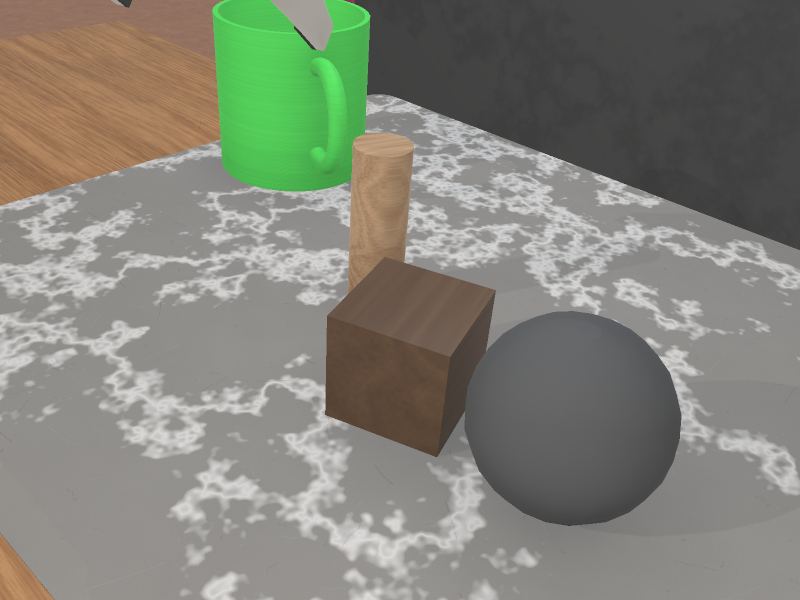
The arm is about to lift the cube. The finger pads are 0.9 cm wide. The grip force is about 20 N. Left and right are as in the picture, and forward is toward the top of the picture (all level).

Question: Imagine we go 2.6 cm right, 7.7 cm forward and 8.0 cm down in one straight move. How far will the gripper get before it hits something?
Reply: About 7.6 cm
